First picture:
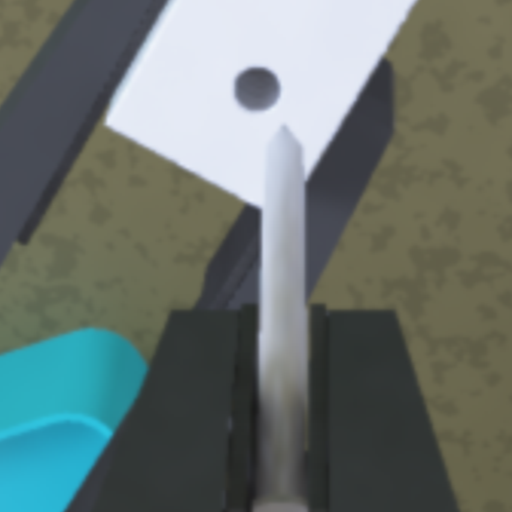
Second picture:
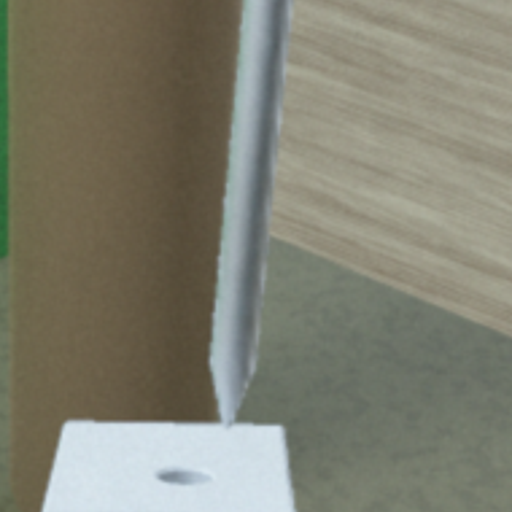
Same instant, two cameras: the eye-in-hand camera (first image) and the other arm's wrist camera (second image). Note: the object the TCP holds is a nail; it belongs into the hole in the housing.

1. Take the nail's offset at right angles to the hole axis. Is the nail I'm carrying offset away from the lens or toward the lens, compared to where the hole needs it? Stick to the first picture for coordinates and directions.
It's offset away from the lens.
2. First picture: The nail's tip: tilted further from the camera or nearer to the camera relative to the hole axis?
nearer
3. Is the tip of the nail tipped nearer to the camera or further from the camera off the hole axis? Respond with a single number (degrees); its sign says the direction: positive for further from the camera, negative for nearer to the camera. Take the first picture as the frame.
-7
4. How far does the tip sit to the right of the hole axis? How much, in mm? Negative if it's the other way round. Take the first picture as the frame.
3.0
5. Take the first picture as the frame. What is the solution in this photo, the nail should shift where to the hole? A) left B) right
A
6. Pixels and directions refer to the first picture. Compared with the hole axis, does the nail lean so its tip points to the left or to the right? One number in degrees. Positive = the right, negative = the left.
-1
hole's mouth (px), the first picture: (257, 90)
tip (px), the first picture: (284, 126)
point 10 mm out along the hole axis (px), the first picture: (255, 121)
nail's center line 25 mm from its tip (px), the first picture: (283, 242)
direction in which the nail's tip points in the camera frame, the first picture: [-0.02, -0.46, 0.89]
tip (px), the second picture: (226, 427)
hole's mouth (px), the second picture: (185, 475)
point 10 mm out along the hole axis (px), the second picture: (187, 368)
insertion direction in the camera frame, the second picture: [-0.01, 0.96, 0.29]
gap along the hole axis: 4.7 mm
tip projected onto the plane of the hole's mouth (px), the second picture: (225, 478)
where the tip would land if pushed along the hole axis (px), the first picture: (284, 112)
